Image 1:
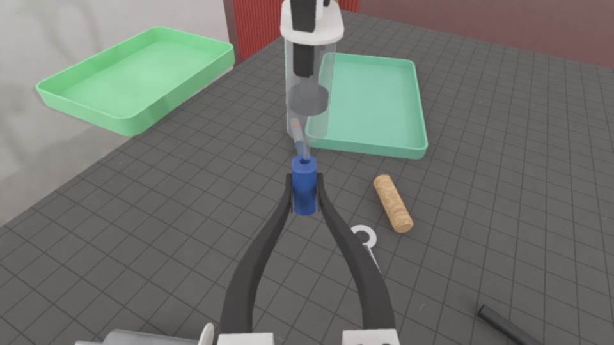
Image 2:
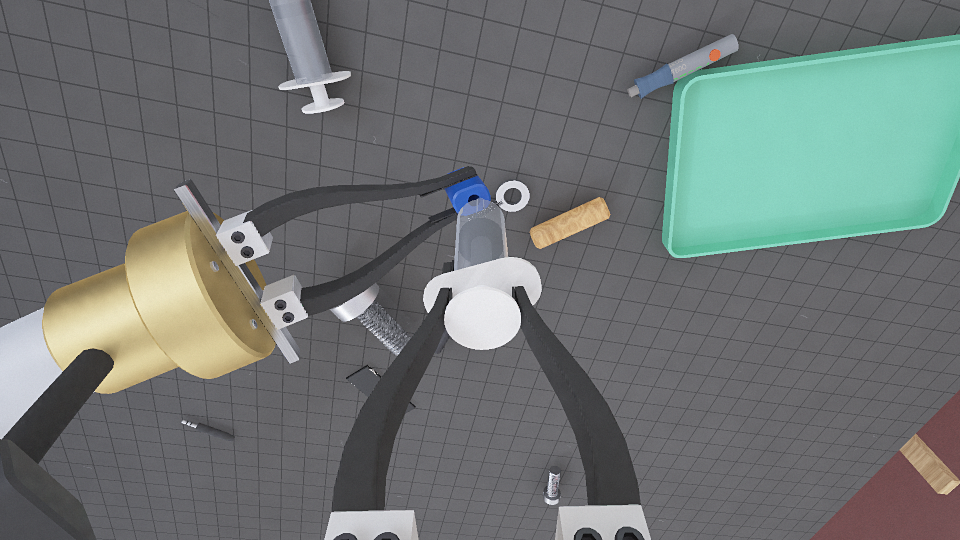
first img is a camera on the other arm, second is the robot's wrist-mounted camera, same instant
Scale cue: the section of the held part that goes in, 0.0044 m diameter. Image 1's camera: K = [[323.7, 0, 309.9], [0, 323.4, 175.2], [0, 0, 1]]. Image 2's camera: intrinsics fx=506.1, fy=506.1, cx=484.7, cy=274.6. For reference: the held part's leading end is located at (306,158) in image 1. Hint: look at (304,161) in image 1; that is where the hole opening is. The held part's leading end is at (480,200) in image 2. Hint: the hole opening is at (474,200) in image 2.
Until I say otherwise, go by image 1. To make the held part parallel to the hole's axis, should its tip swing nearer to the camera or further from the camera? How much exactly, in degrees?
Nearer, 13°

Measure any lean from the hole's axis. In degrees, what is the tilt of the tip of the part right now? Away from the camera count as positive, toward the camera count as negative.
+13°

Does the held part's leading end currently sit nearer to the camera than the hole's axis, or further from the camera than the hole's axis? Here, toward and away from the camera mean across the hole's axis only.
Further
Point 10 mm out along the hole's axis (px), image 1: (304,146)
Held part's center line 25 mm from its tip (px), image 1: (307,123)
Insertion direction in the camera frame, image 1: [0.01, 0.82, 0.57]
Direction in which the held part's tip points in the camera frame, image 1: [-0.03, 0.67, 0.74]
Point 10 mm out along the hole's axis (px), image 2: (478,207)
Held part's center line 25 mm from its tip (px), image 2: (480,224)
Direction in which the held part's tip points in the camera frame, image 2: [-0.02, -0.55, 0.83]
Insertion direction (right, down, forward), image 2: [-0.23, -0.45, 0.86]
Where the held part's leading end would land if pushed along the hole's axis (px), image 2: (480,200)
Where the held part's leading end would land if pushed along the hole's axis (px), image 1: (306,158)
